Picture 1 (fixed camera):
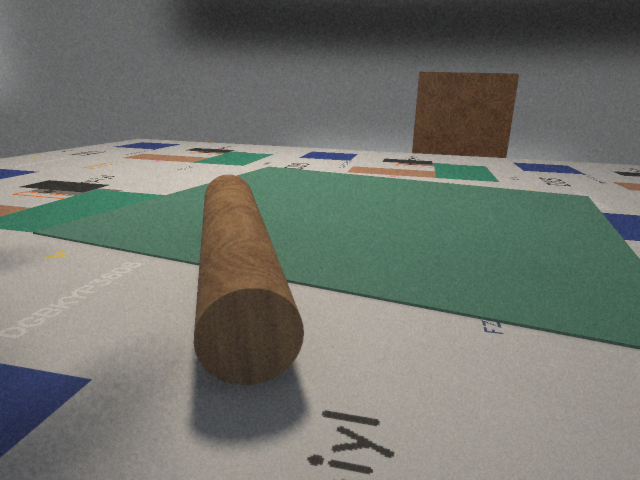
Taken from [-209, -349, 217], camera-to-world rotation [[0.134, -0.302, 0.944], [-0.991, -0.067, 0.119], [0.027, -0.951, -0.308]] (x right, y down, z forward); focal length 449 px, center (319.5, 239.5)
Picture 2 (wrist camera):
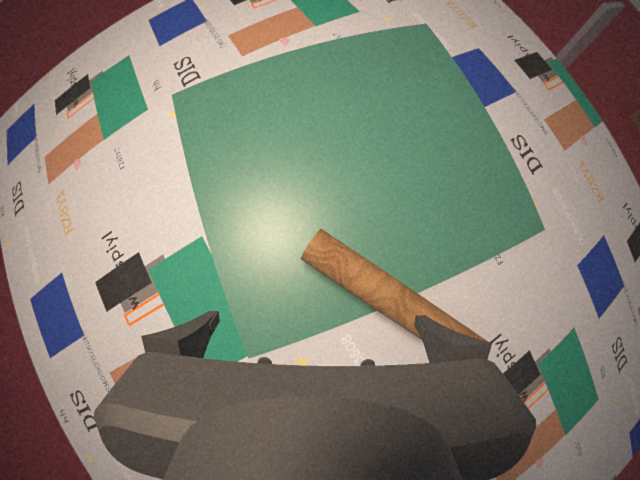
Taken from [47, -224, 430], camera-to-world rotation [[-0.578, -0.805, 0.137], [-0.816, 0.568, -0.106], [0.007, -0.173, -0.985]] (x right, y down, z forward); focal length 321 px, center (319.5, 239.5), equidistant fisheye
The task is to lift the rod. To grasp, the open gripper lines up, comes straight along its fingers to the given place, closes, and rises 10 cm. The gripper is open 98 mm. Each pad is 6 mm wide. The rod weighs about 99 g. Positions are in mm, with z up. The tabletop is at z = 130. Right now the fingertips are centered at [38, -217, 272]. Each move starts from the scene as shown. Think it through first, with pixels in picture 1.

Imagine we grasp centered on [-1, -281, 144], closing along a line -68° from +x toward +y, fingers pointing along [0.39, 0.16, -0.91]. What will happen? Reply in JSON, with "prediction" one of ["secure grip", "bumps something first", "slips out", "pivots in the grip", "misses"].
Open fingertips: [134, 249] and [331, 239]
Their height above the table: 14 mm
Way in: clear.
The fingers overlap it by 22 mm from their tips.
Width at the pads: 32 mm
Once gripped, the pads press on it head-on.
Weight: about 99 g
Center of mass: [235, 240]
The pads can hold that.
Answer: {"prediction": "secure grip"}

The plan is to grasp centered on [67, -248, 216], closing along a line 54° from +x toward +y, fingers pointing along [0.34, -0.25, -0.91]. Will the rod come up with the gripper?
Open fingertips: [175, 91] and [268, 94]
Their height above the table: 86 mm
Way in: clear.
Between the pads: nothing. They close 60 mm short of it.
Answer: No

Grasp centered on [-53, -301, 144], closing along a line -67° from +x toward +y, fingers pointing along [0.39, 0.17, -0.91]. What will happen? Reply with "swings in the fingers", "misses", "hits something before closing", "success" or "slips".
Open fingertips: [112, 302] and [365, 280]
Their height above the table: 14 mm
Way in: clear.
The fingers overlap it by 23 mm from their tips.
Width at the pads: 32 mm
Once gripped, the pads press on it head-on.
Weight: about 99 g
Center of mass: [235, 240]
The pads can hold that.
Answer: success

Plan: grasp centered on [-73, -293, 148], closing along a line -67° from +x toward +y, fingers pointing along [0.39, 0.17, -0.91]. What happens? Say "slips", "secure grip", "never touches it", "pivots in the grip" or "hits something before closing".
Open fingertips: [50, 315] and [342, 288]
Their height above the table: 18 mm
Way in: clear.
The fingers overlap it by 18 mm from their tips.
Width at the pads: 32 mm
Once gripped, the pads press on it about 10° from head-on.
Weight: about 99 g
Center of mass: [235, 240]
The pads can hold that.
Answer: secure grip
